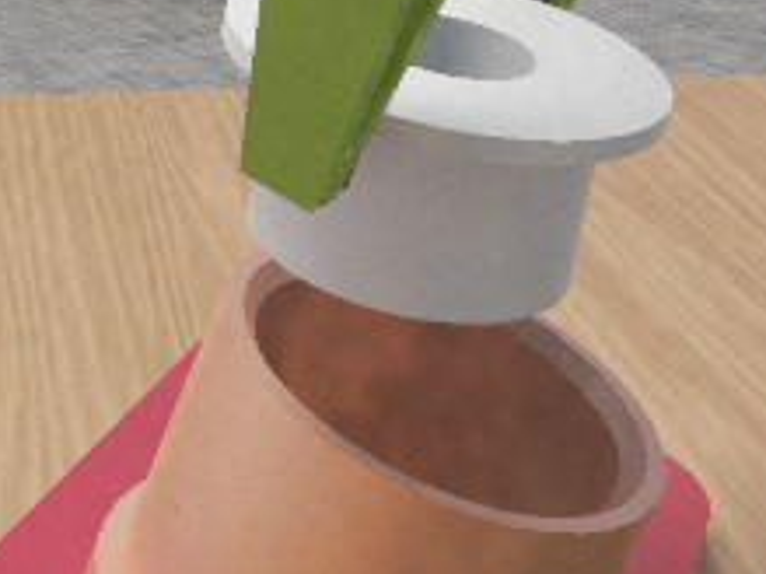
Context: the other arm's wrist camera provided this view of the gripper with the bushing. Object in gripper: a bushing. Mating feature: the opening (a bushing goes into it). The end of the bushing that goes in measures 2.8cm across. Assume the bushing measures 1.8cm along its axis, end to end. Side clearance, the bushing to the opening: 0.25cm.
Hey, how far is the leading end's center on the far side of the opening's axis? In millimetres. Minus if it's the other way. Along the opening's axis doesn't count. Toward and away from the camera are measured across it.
2.6
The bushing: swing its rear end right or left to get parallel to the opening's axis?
Right
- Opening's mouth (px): (445, 371)
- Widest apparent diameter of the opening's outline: 401 px
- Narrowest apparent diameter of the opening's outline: 181 px
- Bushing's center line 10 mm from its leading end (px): (431, 130)
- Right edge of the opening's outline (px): (627, 460)
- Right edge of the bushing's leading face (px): (569, 284)
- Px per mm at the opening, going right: 12.1
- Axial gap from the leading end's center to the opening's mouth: 8.1 mm
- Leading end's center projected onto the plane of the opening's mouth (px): (374, 321)
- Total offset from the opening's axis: 7.5 mm
